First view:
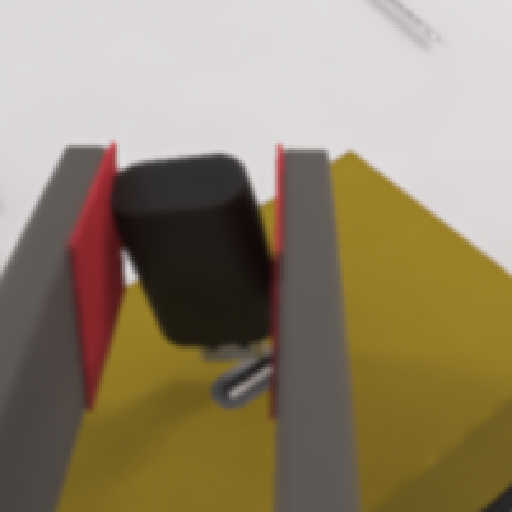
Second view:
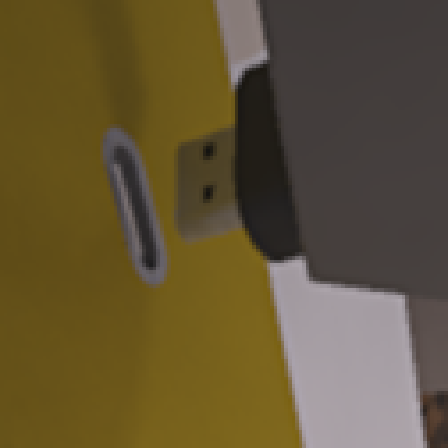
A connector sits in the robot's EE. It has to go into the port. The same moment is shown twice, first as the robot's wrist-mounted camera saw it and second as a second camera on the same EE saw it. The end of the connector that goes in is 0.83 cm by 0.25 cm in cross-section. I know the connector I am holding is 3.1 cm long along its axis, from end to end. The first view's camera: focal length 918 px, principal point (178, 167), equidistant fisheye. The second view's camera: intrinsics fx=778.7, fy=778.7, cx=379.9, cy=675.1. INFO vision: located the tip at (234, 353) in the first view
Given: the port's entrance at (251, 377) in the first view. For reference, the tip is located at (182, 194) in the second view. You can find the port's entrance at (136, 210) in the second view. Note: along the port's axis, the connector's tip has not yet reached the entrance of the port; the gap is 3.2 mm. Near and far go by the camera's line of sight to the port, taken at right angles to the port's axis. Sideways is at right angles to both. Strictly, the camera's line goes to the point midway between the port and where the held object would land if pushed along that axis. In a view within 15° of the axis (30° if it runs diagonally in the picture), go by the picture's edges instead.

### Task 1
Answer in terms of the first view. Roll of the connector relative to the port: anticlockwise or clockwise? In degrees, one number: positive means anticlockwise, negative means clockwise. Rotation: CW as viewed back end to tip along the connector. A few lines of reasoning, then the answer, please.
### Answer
Across its tip, its midline runs from (201, 355) to (267, 350)
Matched to the port, that would run from (207, 372) to (260, 333)
So it's rolled about 39° clockwise
Answer: -39
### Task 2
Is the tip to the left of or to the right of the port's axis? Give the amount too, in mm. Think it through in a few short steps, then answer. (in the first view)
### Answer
Tip at (234, 353), port at (251, 377)
Gap along the axis ≈ 3.2 mm
Pushed straight in, it lands at (236, 367)
Its miss has a component of 13.3 px to the left
Scale that way ≈ 8.08 px/mm
Offset = 13.3 / 8.08 = 1.6 mm
Answer: 1.6 mm left
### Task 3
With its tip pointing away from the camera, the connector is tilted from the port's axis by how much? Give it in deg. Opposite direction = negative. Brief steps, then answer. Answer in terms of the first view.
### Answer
Tip at (234, 353)
30 mm back along its center line: (177, 188)
If it were straight, that would be at (205, 178)
The difference has a component of 4.8 px nearer to the camera
At about 7.13 px/mm, that's 4.8 / 7.13 = 0.7 mm
Its back end leans asin(0.7 / 30) = 1° that way, so its tip points further from the camera
Answer: 1
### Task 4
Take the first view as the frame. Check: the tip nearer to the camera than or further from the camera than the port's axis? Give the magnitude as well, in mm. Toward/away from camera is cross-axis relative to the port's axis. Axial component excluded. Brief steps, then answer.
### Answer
The first view: tip at (234, 353), port at (251, 377)
The second view: tip at (182, 194), port at (136, 210)
Let g be the gap along the axis, d the offset away from the first view's camera, and s the offset to the right in the first view
s ≈ -1.6 mm
In the first view it looks 3.3 mm out along the axis: 0.55 g + 0.83 d + 0.01 s = 3.3
In the second view it looks 4.0 mm out along the axis: 0.84 g + 0.46 d - 0.28 s = 4.0
Solving: g = 3.2 mm, d = 1.9 mm
Answer: 1.9 mm further
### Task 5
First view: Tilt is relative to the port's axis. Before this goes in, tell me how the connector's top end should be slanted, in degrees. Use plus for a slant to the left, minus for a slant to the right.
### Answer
-5°
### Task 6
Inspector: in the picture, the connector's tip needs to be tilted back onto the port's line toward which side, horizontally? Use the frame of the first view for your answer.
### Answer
Left
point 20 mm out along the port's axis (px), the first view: (236, 275)
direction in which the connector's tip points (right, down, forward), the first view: [0.23, 0.69, 0.69]
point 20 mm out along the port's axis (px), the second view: (366, 166)
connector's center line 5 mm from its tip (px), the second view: (235, 177)
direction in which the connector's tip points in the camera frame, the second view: [-0.93, 0.06, 0.36]
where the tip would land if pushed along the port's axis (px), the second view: (150, 200)
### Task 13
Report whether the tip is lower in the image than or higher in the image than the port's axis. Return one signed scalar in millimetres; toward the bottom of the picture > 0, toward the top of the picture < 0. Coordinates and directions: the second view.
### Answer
-0.5
